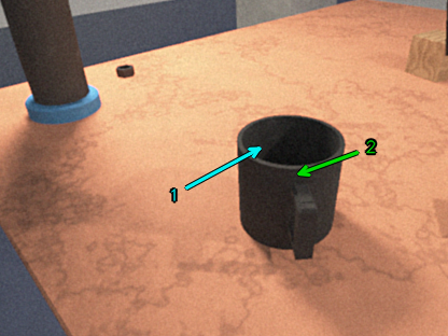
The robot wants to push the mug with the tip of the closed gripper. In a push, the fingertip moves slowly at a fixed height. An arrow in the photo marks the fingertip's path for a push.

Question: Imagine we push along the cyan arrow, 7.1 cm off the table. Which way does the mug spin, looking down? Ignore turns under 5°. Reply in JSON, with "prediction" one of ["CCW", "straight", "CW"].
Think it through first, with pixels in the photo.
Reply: The push goes from (186, 187) to (259, 148).
In the photo, it goes mostly right.
The center of mass is at (288, 190). Projected to the push's height, it's at (291, 148).
The push's line passes above the center of mass.
Pushing right, above the center of mass, turns it clockwise.
Answer: {"prediction": "CW"}
